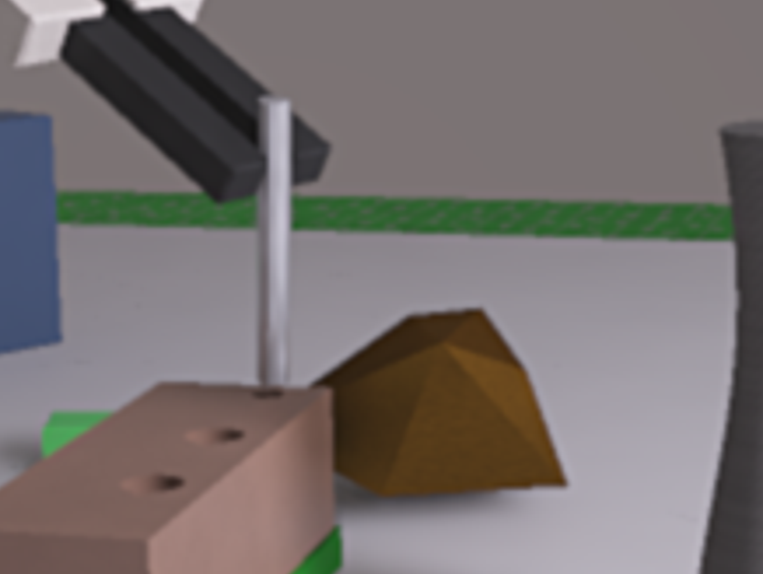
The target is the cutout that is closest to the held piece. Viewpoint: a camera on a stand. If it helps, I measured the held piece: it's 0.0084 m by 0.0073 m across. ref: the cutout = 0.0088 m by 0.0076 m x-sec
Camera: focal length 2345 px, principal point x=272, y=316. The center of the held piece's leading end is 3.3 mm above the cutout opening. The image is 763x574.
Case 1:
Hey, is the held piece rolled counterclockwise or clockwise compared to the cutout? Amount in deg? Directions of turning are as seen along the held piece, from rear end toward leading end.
Hard to tell from this view: somewhere between 47 deg clockwise and 3 deg clockwise. I'd look again from closer, or from another side.
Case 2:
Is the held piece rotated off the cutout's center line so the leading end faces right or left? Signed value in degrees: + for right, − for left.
-2
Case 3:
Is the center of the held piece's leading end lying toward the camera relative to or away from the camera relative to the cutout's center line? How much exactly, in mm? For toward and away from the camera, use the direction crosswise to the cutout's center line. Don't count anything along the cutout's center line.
Hard to tell from this view: somewhere between 12.0 mm toward and 4.0 mm away. A closer look or another angle would help.
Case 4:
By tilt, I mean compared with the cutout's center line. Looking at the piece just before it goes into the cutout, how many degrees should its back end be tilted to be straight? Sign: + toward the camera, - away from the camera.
-5°
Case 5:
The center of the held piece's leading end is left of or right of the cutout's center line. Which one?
right
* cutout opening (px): x=268, y=394
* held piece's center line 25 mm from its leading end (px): x=273, y=275
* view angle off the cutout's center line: 77 deg
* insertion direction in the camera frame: [0.03, 0.98, 0.20]
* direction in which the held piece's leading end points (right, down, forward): [0.00, 0.96, 0.29]
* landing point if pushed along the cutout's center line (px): x=273, y=394
